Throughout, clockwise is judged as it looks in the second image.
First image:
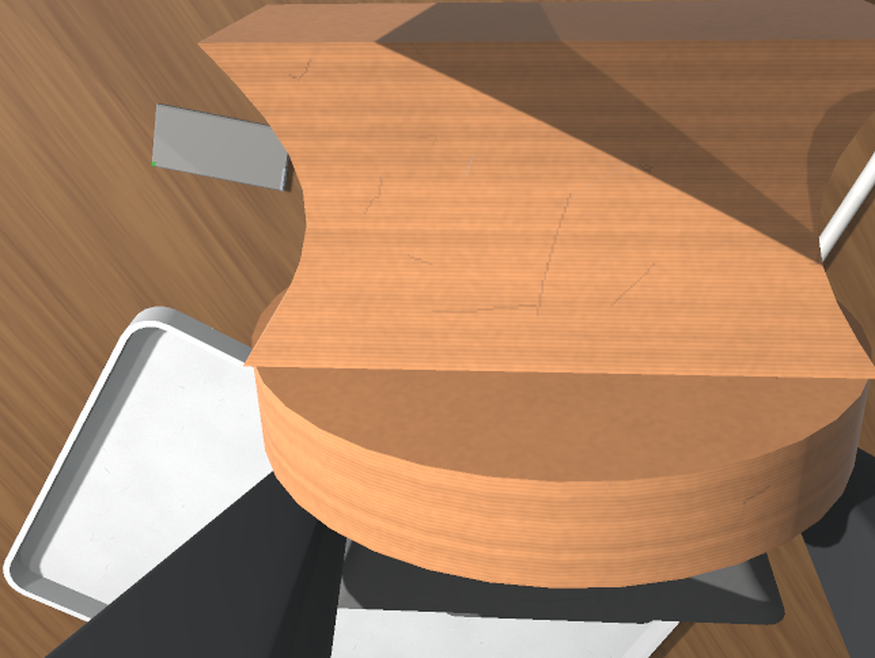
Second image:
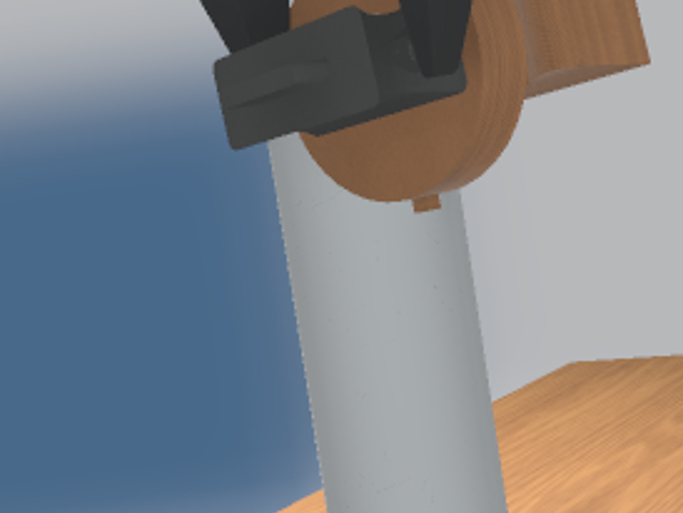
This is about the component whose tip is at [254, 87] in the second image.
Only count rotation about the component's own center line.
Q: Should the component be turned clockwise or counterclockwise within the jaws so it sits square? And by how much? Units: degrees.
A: 5 degrees clockwise
